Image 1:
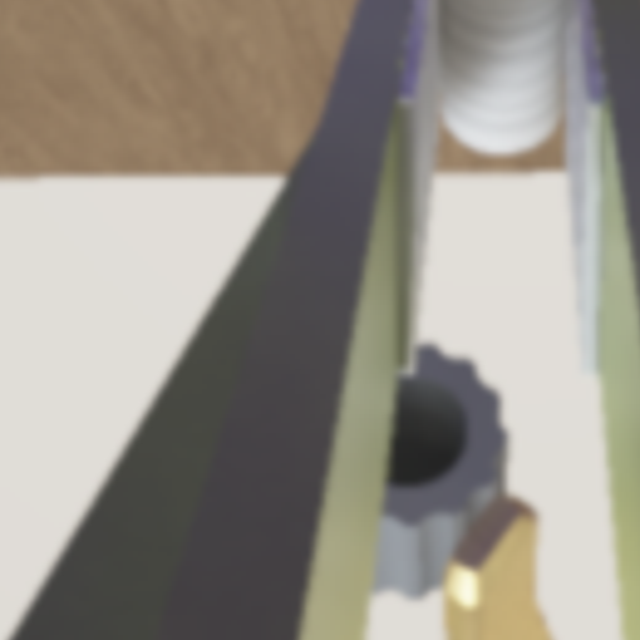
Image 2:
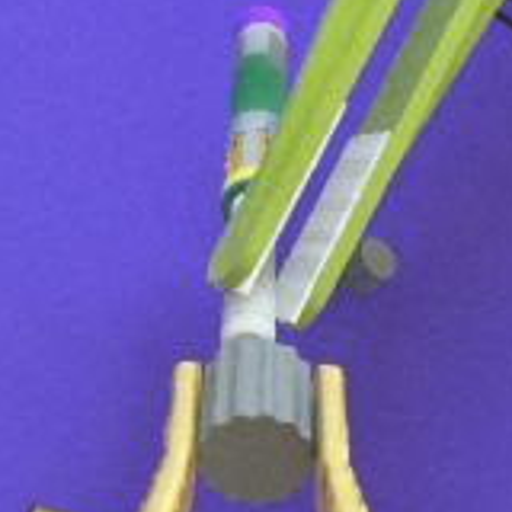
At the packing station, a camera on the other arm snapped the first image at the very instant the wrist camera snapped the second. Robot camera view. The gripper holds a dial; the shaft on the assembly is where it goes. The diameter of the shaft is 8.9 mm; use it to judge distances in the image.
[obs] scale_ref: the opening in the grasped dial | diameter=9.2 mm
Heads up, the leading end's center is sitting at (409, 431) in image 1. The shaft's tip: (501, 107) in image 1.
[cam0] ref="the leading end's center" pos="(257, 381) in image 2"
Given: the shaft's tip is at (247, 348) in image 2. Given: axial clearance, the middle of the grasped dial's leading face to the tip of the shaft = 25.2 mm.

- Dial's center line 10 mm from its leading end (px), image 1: (412, 485)
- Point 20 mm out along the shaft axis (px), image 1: (499, 247)
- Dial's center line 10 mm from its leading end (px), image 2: (256, 433)
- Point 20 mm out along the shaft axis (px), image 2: (243, 436)
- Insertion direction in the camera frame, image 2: [-0.01, -0.41, 0.91]
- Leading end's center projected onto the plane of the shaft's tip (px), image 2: (261, 273)
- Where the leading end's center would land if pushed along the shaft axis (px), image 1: (400, 268)
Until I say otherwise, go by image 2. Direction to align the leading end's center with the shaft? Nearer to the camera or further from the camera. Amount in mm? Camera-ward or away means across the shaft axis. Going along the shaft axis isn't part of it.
Further, 14.8 mm
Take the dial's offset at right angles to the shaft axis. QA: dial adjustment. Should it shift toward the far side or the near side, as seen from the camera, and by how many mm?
Far side, 14.8 mm
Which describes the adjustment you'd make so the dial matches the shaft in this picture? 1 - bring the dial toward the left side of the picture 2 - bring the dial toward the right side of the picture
1
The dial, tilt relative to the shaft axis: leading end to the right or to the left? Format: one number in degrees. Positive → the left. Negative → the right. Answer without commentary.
0
